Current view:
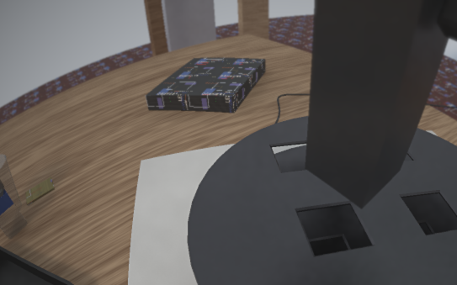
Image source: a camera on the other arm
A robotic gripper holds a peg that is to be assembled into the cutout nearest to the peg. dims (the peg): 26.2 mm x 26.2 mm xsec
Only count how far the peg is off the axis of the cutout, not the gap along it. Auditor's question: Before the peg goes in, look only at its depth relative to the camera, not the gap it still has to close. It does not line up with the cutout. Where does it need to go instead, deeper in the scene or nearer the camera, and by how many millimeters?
Deeper in the scene, 3.0 mm

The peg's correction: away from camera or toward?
Away from the camera.

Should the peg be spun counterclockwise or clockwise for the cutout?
Clockwise

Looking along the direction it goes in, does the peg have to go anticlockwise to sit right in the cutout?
No

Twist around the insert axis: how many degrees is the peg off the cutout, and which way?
32°, counterclockwise

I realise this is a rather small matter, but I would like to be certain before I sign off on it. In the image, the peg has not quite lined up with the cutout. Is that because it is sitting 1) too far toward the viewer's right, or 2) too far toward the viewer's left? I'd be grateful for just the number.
1

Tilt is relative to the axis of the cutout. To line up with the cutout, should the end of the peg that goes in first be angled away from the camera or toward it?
toward

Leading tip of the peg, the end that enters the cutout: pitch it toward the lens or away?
Toward the lens

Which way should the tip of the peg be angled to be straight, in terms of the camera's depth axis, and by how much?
Toward the camera, 11°
